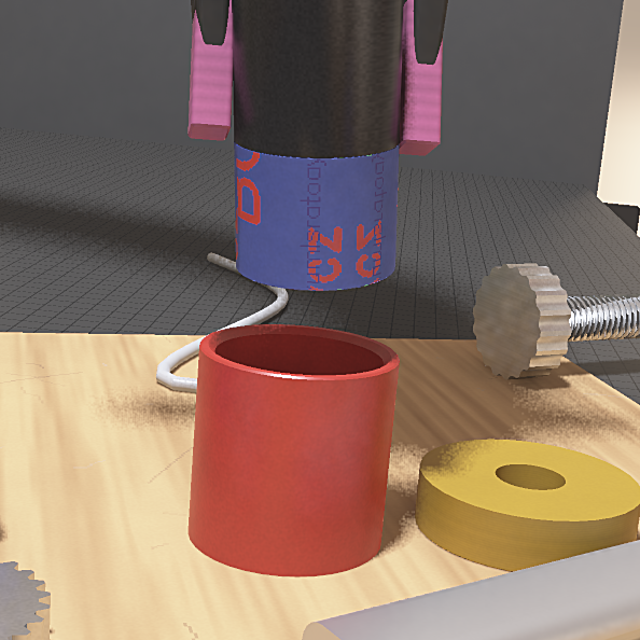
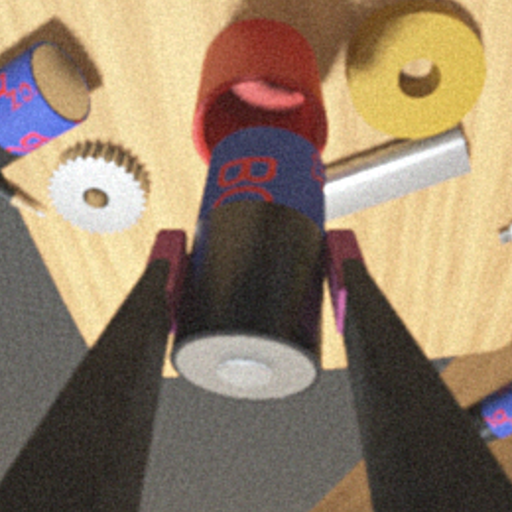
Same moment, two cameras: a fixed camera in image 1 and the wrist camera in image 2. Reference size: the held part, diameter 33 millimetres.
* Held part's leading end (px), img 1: (315, 266)
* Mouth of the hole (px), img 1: (300, 349)
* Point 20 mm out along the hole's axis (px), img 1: (307, 255)
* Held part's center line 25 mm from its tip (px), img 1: (316, 147)
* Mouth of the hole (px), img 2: (260, 134)
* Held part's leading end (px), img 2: (267, 171)
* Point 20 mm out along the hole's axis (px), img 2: (260, 175)
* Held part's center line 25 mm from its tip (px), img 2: (259, 240)
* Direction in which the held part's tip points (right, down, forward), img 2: [0.09, -0.72, 0.69]
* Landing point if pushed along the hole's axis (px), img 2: (266, 135)
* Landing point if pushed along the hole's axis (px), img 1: (308, 349)
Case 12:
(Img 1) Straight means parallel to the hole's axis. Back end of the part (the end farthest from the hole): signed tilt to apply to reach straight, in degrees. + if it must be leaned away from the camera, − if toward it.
7°
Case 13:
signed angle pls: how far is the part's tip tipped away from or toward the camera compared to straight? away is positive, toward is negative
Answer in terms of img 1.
+7°
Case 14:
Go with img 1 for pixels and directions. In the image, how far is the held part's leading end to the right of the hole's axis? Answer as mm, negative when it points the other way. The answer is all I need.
1.8
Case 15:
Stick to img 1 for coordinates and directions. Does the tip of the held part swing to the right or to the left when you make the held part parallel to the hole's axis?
Left
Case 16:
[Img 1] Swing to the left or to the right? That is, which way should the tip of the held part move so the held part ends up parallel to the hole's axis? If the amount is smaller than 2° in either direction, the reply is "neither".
Left
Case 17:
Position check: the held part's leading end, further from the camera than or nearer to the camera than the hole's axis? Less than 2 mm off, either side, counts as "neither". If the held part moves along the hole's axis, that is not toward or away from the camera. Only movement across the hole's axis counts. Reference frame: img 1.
neither
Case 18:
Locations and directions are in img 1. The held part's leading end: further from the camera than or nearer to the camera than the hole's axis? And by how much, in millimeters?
Nearer, 0.1 mm
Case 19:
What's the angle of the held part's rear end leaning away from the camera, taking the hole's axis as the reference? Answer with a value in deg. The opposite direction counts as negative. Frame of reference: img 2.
6
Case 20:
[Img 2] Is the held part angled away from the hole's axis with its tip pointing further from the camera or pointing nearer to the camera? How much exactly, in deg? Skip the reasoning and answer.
Nearer, 6°
